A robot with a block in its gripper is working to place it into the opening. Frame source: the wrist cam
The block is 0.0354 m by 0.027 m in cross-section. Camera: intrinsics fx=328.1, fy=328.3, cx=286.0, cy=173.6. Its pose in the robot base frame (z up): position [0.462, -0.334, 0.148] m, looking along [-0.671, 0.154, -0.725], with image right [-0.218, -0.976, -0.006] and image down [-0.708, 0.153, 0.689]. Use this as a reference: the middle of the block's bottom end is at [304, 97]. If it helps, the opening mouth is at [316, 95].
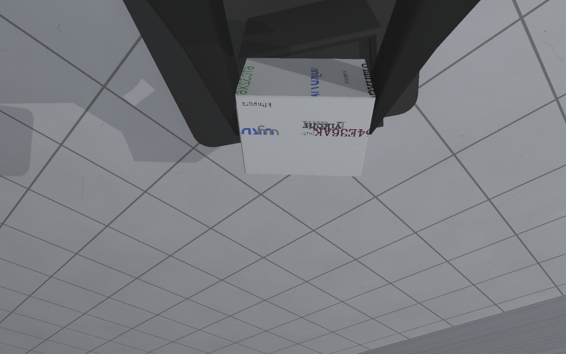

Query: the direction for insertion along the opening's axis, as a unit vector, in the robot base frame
[0.00, 0.00, -1.00]
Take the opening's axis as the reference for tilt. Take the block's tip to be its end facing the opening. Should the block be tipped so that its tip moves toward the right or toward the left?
Its tip should move toward the left.
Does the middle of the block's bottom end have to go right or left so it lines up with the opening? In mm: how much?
4 mm right
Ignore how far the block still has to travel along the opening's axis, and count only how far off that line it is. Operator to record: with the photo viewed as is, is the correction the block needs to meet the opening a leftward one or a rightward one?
Rightward
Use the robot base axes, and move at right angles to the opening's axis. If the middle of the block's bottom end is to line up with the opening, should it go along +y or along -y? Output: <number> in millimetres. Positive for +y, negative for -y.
-4
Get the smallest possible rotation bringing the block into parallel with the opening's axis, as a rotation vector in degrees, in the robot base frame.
[2, -1, 0]
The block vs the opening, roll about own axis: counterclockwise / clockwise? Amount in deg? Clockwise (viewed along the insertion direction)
12° clockwise
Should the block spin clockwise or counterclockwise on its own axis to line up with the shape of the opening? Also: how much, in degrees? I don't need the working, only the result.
12° counterclockwise
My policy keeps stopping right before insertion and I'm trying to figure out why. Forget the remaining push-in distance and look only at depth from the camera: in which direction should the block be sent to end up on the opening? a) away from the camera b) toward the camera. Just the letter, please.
a
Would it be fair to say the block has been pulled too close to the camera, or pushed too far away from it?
pulled
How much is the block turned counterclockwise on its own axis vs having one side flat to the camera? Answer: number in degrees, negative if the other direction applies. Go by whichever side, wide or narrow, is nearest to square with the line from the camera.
0
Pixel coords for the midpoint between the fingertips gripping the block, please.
[303, 121]
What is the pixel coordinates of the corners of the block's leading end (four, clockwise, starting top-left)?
[247, 57], [364, 58], [353, 132], [254, 130]
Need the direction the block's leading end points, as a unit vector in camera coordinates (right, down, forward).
[0.05, -0.68, 0.73]
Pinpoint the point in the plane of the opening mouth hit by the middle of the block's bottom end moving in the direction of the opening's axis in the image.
[303, 83]
